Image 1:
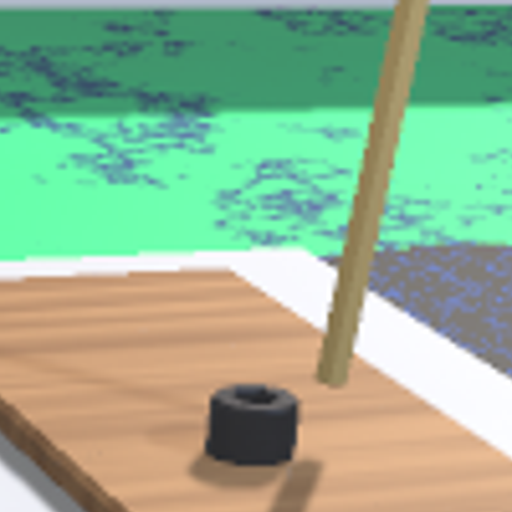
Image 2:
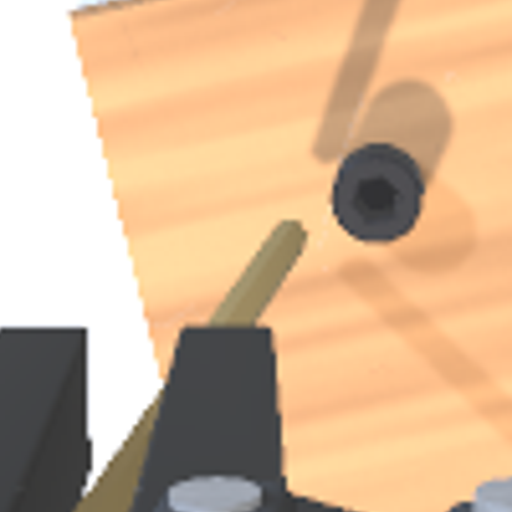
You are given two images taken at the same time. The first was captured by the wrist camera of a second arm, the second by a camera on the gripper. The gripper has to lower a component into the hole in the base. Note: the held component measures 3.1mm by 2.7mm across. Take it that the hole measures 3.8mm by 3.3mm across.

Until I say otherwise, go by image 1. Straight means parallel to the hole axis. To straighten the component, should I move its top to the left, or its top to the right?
Top to the left
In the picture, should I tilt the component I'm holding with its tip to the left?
No
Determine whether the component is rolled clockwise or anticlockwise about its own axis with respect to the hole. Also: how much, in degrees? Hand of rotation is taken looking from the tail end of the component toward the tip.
Hard to tell from this view: somewhere between 27° clockwise and 5° anticlockwise. A closer look or another angle would help.
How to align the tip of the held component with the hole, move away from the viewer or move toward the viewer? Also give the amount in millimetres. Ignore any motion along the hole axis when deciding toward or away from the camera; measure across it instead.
Toward, 4.5 mm
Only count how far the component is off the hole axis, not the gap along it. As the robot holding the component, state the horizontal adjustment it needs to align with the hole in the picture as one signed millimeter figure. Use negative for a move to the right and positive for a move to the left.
+6.1 mm
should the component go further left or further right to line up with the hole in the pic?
further left
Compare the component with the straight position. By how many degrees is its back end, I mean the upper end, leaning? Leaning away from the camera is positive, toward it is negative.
+3°
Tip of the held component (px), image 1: [330, 382]
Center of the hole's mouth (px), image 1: [256, 396]
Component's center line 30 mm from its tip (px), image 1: [403, 43]
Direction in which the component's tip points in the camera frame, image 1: [-0.21, 0.98, -0.02]
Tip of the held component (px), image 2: [291, 235]
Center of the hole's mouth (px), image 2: [376, 200]
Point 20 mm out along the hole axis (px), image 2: [365, 261]
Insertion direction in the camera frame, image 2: [0.02, -0.12, 0.99]
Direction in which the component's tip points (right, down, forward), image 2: [0.13, -0.15, 0.98]
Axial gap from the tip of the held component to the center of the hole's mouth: 0.3 mm
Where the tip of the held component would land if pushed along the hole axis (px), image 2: [291, 234]
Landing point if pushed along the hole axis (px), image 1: [329, 385]
